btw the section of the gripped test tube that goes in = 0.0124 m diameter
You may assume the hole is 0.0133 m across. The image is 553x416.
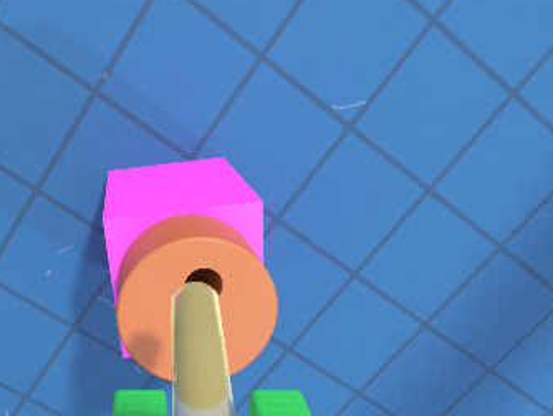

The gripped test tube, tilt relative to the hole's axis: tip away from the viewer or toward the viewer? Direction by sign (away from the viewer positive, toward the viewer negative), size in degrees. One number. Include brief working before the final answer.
Tip at [194, 300]
30 mm back along its center line: [200, 373]
If it were straight, that would be at [210, 356]
The difference has a component of 13.7 px away from the viewer
At about 3.97 px/mm, that's 13.7 / 3.97 = 3.5 mm
Its back end leans asin(3.5 / 30) = 7° that way, so its tip points toward the viewer
Final answer: -7
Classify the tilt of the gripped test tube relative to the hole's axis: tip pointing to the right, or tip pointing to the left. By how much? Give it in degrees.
6° right
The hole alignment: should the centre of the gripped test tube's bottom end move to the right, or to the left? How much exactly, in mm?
3.8 mm right
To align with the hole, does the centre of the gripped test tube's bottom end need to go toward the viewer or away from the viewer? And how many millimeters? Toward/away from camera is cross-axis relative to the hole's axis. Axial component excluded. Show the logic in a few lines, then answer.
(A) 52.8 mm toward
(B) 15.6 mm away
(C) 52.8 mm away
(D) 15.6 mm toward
Tip at [194, 300], hole at [203, 286]
Gap along the axis ≈ 42.6 mm
Pushed straight in, it lands at [179, 248]
Its miss has a component of 43.5 px toward the viewer
Scale that way ≈ 2.78 px/mm
Offset = 43.5 / 2.78 = 15.6 mm
Final answer: B
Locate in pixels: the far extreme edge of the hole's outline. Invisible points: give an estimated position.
[208, 303]
